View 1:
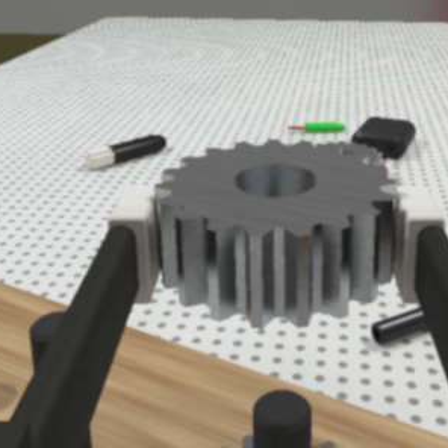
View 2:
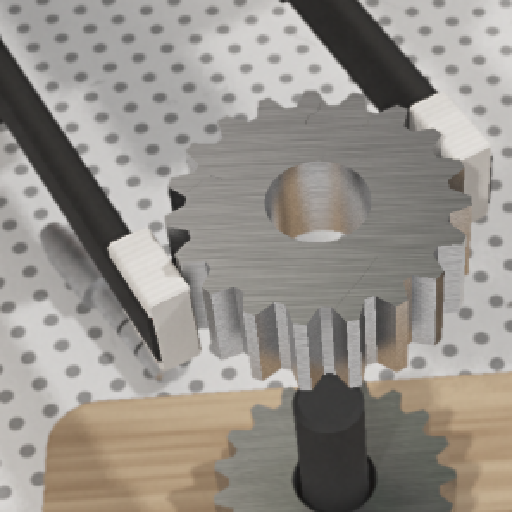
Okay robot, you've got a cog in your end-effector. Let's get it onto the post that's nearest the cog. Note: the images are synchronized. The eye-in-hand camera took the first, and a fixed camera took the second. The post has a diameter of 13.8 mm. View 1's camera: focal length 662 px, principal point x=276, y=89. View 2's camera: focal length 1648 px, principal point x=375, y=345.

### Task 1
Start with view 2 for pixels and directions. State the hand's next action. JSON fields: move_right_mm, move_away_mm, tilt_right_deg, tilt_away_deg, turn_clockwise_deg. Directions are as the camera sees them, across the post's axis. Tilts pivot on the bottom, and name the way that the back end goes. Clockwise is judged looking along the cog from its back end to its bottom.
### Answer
{"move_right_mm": -0.9, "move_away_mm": -1.2, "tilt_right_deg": 0, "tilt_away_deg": 0, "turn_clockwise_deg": 0}
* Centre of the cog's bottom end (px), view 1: x=276, y=258
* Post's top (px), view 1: x=282, y=406
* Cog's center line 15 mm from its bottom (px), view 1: x=275, y=193
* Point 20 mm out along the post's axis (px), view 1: x=282, y=331
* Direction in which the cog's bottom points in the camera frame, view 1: [0.01, 0.96, 0.26]
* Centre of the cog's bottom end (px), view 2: x=322, y=269
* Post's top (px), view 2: x=328, y=399
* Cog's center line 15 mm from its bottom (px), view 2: x=318, y=213
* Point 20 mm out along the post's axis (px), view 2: x=323, y=338
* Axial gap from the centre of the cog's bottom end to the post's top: 38.7 mm
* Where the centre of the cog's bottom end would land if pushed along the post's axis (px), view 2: x=332, y=393
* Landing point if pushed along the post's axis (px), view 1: x=276, y=408
